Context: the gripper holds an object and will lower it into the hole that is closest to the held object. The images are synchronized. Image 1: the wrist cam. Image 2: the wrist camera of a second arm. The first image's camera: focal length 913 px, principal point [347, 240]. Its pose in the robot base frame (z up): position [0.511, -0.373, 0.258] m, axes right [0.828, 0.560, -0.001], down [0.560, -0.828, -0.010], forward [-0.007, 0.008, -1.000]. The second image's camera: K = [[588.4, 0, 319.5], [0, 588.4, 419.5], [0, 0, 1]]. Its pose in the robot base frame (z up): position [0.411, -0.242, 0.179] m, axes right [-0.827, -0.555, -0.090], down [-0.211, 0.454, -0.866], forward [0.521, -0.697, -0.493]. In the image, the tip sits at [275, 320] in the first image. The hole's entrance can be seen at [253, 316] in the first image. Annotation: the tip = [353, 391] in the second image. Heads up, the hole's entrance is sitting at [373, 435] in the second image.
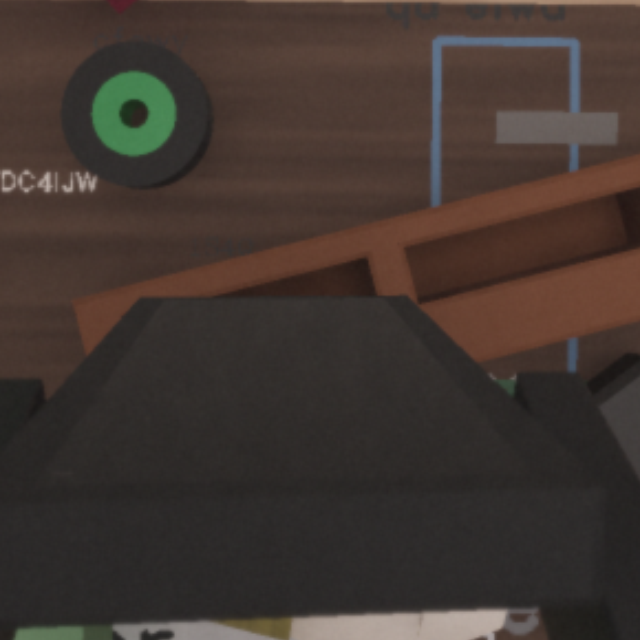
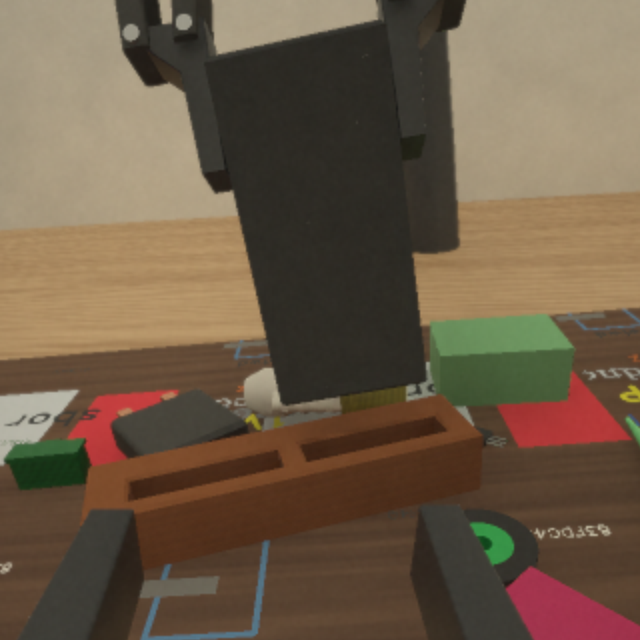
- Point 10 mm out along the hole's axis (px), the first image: [247, 320]
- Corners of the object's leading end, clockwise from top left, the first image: [148, 303], [398, 301], [397, 336], [149, 339]
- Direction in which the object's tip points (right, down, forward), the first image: [-0.09, -0.09, 0.99]
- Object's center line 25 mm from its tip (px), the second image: [341, 319]
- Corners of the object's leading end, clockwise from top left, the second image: [287, 398], [420, 376], [423, 383], [286, 405]
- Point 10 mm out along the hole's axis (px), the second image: [372, 411]
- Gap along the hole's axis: 18.8 mm
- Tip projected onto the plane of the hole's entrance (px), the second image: [356, 438]
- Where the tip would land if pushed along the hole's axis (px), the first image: [282, 313]

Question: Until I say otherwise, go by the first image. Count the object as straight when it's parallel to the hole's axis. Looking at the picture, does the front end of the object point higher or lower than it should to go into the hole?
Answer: higher

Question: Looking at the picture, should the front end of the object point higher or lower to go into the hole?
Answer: lower

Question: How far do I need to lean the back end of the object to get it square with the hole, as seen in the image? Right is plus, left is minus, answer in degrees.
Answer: -5°

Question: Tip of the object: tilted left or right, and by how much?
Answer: Left by 5°

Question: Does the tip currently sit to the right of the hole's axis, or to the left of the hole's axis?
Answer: Right

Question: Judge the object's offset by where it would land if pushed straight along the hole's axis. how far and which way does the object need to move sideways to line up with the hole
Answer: 6.0 mm left

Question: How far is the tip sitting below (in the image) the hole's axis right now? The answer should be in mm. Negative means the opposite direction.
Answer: -0.7

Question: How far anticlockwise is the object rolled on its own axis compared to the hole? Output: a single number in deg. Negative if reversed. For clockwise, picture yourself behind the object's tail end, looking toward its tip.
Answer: -14

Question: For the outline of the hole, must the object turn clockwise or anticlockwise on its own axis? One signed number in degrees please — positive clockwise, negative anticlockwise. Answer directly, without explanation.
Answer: -14

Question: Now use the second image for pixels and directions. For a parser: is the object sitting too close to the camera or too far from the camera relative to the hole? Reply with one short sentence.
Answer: It is too close to the camera.

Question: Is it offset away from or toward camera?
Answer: Toward
